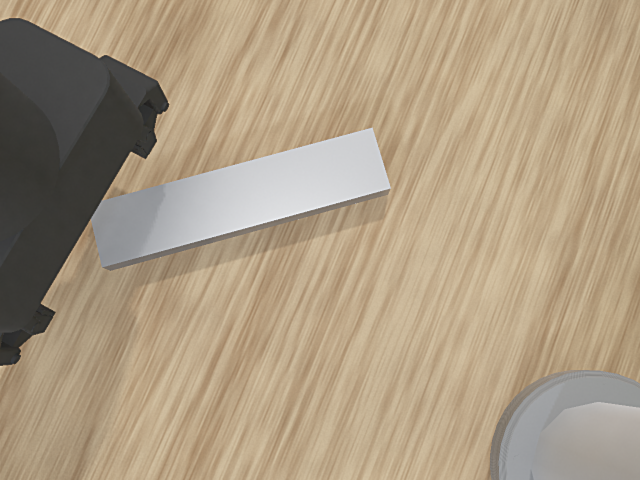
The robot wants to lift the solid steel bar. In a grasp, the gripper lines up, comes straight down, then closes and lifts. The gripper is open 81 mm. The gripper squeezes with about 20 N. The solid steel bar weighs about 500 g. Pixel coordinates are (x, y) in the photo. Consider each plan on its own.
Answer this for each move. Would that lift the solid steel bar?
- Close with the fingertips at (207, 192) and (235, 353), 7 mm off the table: No.
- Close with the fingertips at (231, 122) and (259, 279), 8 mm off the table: Yes.
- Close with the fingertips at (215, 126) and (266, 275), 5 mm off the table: Yes.
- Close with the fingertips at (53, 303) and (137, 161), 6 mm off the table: No.
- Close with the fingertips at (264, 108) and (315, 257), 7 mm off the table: Yes.
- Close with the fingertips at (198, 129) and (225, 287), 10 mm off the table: Yes.
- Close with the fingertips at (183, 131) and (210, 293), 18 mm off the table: No.
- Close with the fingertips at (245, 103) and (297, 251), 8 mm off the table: Yes.
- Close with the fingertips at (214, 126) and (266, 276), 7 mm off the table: Yes.
